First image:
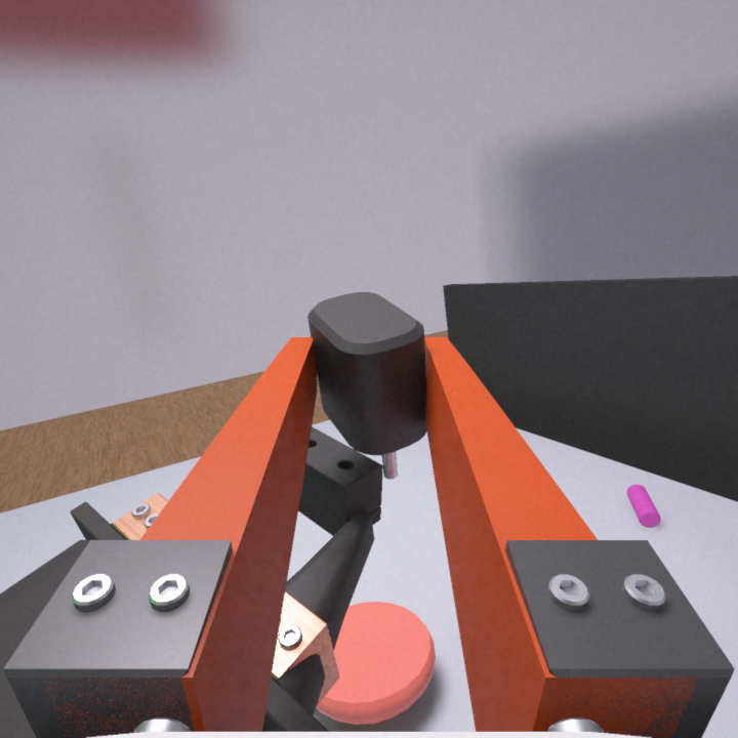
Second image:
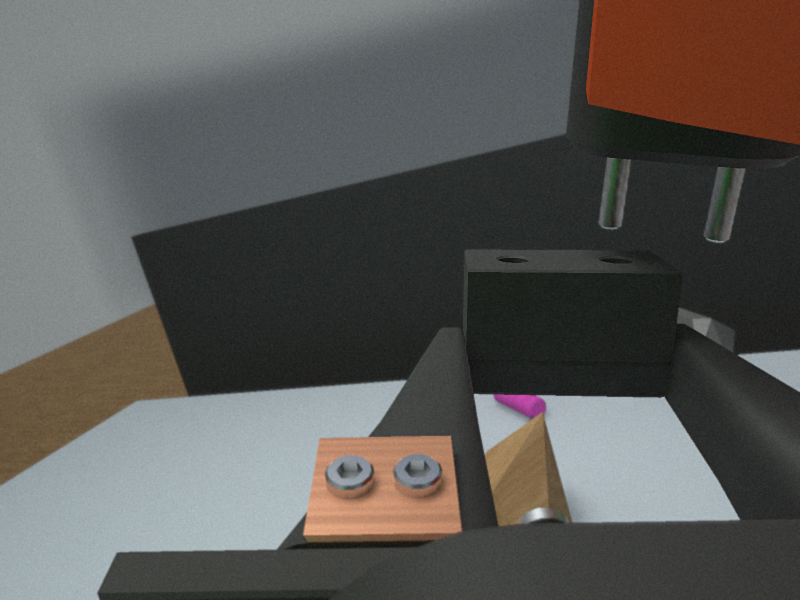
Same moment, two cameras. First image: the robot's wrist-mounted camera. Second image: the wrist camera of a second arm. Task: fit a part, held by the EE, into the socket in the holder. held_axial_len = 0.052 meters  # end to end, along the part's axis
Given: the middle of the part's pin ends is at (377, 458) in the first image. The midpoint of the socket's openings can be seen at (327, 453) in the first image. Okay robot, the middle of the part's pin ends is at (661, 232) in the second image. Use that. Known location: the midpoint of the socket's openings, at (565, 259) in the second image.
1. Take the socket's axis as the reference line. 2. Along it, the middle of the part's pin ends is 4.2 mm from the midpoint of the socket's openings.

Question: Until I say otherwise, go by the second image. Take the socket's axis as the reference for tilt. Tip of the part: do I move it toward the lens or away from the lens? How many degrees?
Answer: Toward the lens, 9.4°
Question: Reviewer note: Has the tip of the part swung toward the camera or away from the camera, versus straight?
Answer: The tip has swung 9.4° away from the camera.
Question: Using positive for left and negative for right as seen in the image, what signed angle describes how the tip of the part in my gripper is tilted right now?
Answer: 2.7°
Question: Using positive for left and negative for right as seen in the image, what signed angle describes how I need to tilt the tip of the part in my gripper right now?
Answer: -2.7°
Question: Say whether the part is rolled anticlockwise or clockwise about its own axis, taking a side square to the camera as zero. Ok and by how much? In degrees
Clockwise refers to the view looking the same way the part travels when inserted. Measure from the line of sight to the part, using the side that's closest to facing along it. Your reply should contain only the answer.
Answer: clockwise, 1.1°
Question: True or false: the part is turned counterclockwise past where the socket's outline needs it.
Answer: False
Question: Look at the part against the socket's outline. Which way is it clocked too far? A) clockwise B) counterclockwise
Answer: A
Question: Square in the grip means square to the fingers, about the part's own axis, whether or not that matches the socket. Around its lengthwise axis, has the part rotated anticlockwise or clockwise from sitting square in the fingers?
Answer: anticlockwise
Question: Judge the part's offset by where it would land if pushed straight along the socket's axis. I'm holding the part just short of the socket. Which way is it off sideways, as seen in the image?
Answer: Right.
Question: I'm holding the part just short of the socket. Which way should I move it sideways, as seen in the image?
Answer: Left.
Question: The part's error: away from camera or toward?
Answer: Away from the camera.
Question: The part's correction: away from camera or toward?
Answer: Toward the camera.
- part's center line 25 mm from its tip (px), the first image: (370, 395)
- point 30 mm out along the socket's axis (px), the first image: (326, 374)
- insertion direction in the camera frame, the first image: [-0.03, 0.92, 0.39]
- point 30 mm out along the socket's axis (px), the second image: (576, 90)
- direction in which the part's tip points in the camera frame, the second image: [0.01, 0.90, 0.44]
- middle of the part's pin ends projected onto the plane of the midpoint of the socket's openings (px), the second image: (658, 254)
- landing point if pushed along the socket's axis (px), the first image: (376, 469)
